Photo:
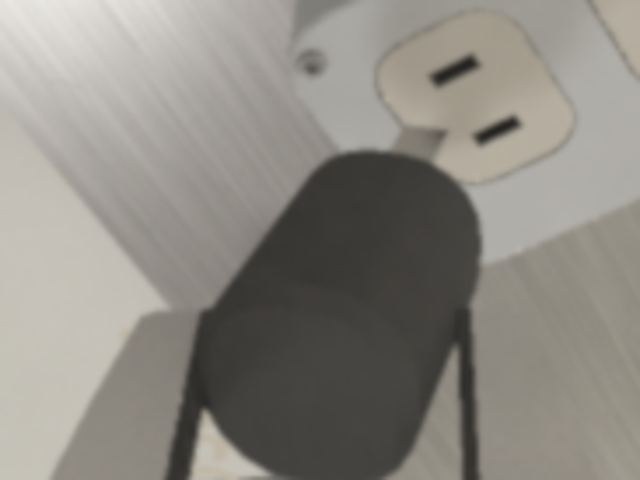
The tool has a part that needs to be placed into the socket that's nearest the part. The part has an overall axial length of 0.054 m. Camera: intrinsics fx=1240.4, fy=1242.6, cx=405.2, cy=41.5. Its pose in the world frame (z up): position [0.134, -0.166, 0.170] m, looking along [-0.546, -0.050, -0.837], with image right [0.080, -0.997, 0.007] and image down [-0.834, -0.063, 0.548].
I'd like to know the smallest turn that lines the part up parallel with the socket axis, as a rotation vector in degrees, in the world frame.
[17, -10, 0]
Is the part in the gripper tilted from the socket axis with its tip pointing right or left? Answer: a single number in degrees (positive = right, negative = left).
+15
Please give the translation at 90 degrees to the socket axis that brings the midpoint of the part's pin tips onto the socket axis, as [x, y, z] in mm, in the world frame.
[6.5, -6.9, 0.0]
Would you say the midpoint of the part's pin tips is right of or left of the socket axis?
Left
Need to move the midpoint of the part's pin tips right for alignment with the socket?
Yes
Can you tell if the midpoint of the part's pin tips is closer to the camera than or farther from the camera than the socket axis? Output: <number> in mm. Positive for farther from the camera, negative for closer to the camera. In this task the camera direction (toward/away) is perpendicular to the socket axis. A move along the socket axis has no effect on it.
+5.4
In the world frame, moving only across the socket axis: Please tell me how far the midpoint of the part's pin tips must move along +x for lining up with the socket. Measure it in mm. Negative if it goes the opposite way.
+6.5
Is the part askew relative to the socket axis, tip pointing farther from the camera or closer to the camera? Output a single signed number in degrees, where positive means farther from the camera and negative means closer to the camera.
+13
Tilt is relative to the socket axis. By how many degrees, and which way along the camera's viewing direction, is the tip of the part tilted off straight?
13° away from the camera
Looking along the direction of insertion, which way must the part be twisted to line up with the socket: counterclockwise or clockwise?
counterclockwise
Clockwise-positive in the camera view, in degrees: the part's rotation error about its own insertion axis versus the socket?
31°
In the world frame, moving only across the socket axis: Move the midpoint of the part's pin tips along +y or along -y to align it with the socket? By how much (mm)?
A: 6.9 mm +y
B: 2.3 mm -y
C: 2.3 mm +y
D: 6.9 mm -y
D
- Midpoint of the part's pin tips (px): (426, 171)
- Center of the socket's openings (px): (475, 101)
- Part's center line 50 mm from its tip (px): (312, 377)
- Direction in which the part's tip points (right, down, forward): [0.26, -0.35, 0.90]
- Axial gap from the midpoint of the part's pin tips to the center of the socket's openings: 8.8 mm
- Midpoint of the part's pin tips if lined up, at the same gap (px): (479, 138)
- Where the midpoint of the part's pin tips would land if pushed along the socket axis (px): (425, 133)
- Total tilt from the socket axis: 20°
